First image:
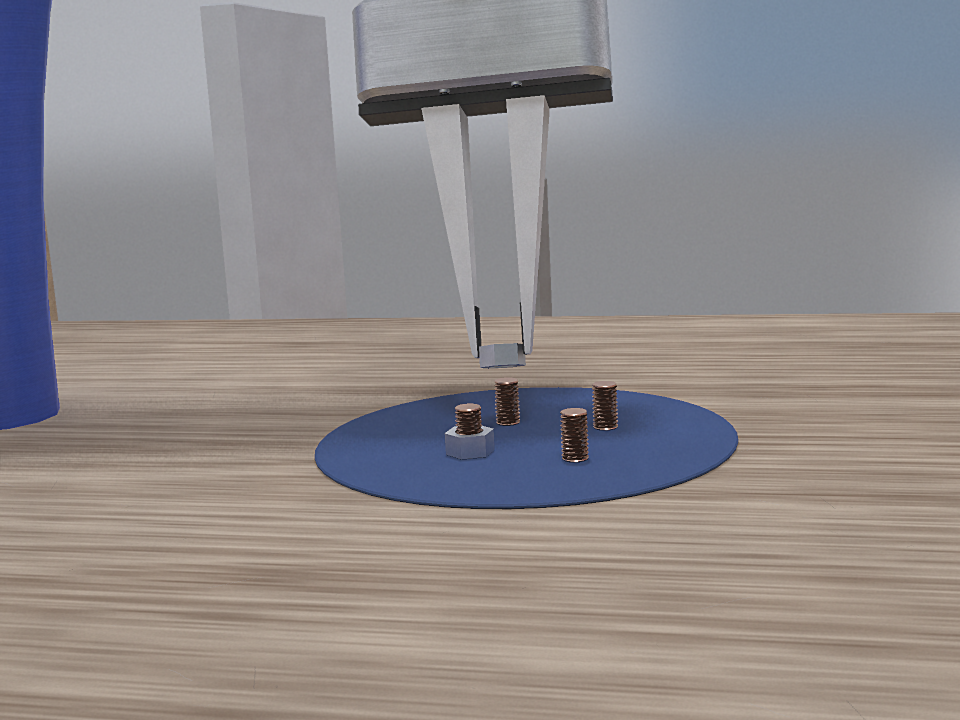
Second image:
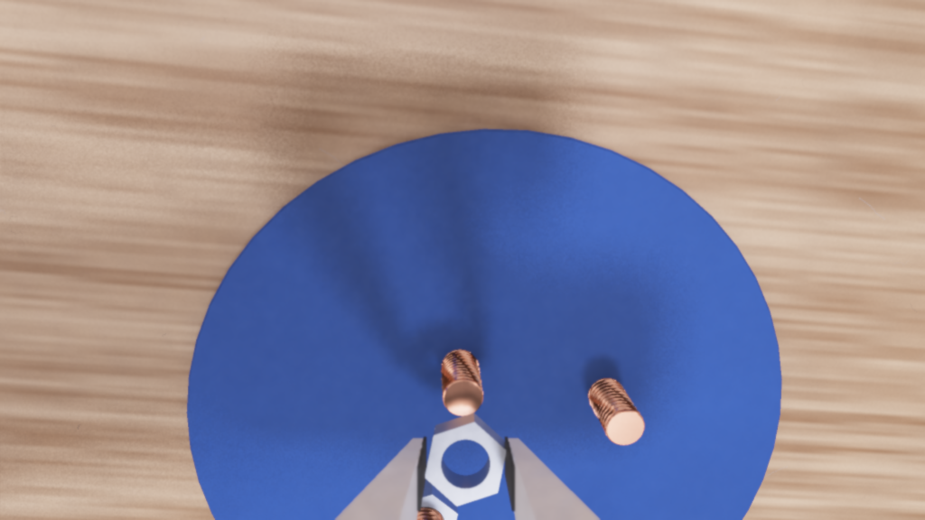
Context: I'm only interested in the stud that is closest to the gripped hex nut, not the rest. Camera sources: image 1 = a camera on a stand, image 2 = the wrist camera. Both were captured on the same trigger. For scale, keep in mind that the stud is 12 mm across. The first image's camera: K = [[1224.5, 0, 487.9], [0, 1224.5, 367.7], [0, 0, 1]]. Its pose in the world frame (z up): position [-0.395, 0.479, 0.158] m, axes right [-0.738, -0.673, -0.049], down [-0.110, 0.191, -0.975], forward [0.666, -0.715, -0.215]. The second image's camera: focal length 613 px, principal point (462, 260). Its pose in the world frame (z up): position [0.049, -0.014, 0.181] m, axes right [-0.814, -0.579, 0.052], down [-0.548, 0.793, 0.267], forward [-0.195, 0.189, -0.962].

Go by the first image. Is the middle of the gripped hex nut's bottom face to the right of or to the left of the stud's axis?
Left
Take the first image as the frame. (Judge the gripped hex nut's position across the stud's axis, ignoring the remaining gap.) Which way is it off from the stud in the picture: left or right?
Left
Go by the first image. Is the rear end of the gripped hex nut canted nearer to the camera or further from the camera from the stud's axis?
Further
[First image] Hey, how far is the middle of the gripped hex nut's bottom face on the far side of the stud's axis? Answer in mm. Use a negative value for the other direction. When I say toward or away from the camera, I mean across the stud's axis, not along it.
-11.3
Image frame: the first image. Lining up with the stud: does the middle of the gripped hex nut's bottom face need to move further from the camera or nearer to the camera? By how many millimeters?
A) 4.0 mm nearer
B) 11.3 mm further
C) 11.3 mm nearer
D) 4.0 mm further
B
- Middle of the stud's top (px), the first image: (506, 380)
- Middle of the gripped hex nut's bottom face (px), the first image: (503, 366)
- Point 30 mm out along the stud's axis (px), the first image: (503, 319)
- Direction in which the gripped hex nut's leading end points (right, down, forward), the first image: [0.06, 1.00, -0.06]
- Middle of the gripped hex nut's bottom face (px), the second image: (465, 451)
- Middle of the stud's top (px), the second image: (463, 398)
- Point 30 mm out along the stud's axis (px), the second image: (469, 459)
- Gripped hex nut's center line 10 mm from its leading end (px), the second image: (465, 463)
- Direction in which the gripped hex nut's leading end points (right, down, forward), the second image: [0.00, 0.00, 1.00]
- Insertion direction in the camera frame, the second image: [-0.05, -0.27, 0.96]
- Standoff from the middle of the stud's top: 9.1 mm
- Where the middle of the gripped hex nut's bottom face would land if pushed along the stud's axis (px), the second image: (463, 433)
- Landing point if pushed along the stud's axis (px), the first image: (503, 385)
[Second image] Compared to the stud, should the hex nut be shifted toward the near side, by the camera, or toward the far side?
Toward the near side, 11.3 mm.
